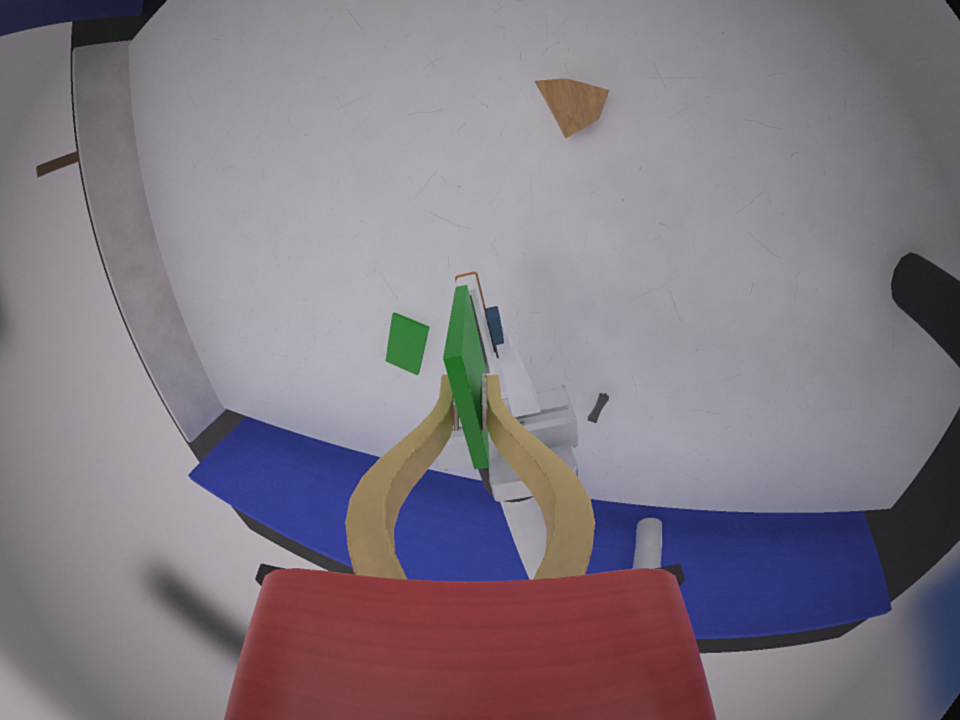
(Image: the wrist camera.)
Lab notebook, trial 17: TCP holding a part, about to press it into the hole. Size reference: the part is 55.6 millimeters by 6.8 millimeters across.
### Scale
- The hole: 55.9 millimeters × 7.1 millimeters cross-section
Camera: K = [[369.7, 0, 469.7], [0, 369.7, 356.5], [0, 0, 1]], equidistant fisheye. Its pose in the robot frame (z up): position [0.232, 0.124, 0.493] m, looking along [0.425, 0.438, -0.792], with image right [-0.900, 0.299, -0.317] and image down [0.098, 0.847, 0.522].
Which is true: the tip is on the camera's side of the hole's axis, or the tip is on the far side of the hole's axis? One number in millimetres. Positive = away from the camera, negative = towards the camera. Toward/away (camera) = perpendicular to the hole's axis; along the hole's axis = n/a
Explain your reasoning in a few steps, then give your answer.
Tip at (471, 329), hole at (475, 337)
Gap along the axis ≈ 11.4 mm
Pushed straight in, it lands at (471, 322)
Its miss has a component of 14.7 px towards the camera
Scale that way ≈ 1.46 px/mm
Offset = 14.7 / 1.46 = 10.1 mm
So: -10.1
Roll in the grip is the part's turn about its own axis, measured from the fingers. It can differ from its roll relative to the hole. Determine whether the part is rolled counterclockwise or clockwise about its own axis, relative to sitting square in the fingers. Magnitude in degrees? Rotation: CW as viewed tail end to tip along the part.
counterclockwise, 12 deg
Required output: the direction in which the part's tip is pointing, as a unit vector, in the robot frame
[0.32, 0.00, -0.95]
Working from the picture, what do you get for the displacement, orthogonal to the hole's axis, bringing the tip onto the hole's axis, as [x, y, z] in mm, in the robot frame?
[0.3, 10.5, 0.1]
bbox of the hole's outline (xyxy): [459, 294, 490, 375]
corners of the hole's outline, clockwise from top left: (459, 297), (471, 294), (490, 373), (480, 375)
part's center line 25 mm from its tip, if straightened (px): (470, 348)
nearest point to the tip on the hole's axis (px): (475, 344)
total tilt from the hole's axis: 0 deg
